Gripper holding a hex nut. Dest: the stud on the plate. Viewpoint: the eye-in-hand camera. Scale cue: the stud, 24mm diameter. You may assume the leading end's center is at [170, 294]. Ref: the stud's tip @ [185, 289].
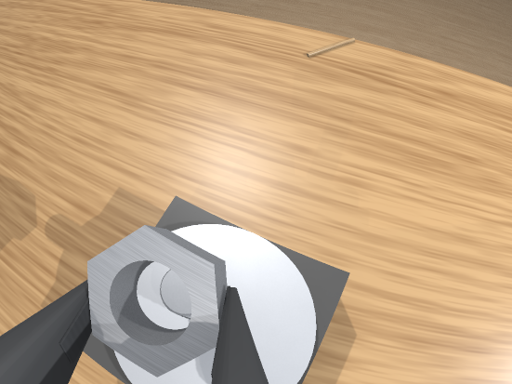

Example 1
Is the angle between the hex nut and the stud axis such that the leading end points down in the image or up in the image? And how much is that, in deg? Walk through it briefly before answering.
Leading end at [170, 294]
20 mm back along its center line: [149, 303]
If it were straight, that would be at [149, 282]
The difference has a component of 20.7 px down in the image
At about 3.46 px/mm, that's 20.7 / 3.46 = 6.0 mm
Its back end leans asin(6.0 / 20) = 17° that way, so its leading end points up in the image
Final answer: 17° up

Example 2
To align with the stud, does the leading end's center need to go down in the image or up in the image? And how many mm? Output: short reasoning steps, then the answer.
Leading end at [170, 294], stud at [185, 289]
Gap along the axis ≈ 30.9 mm
Pushed straight on, it lands at [192, 306]
Its miss has a component of 16.6 px down in the image
Scale that way ≈ 2.28 px/mm
Offset = 16.6 / 2.28 = 7.3 mm
Final answer: 7.3 mm up
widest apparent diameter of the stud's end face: 49 px
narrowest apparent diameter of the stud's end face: 49 px
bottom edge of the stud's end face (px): [183, 313]
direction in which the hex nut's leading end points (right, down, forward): [-0.01, 0.35, 0.94]
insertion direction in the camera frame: [0.00, 0.61, 0.79]
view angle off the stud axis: 18°
